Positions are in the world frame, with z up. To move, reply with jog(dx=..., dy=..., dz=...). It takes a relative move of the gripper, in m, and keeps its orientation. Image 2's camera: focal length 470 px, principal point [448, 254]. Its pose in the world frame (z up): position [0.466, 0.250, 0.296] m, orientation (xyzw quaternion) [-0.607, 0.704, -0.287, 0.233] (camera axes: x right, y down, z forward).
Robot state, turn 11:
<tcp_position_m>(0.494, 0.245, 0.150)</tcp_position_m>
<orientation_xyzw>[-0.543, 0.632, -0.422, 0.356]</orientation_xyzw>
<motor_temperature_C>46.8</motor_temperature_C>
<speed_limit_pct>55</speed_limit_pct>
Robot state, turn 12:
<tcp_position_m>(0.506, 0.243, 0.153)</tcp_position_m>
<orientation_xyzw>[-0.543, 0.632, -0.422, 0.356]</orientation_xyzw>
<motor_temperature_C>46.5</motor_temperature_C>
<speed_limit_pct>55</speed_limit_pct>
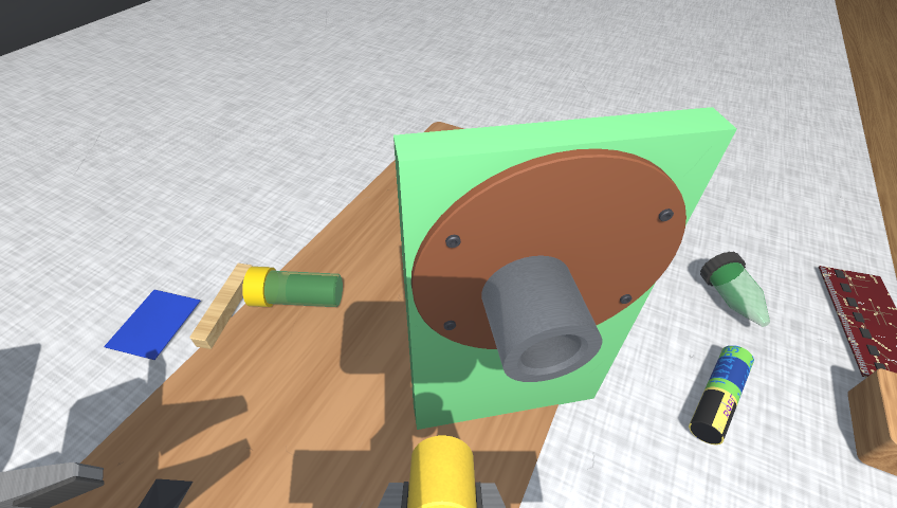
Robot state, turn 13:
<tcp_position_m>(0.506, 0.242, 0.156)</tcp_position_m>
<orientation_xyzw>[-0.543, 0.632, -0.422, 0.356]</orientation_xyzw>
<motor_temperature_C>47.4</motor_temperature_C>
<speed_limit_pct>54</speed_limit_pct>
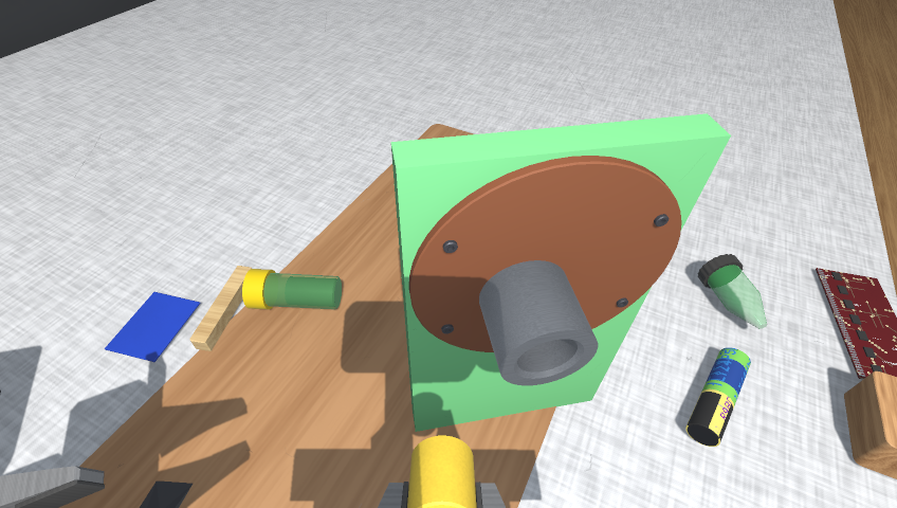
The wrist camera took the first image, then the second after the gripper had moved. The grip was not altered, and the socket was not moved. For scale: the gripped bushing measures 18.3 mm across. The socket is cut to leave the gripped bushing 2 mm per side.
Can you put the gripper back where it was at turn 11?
jog(dx=-0.012, dy=0.003, dz=-0.006)
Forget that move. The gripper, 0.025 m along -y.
jog(dx=0.000, dy=-0.025, dz=0.000)
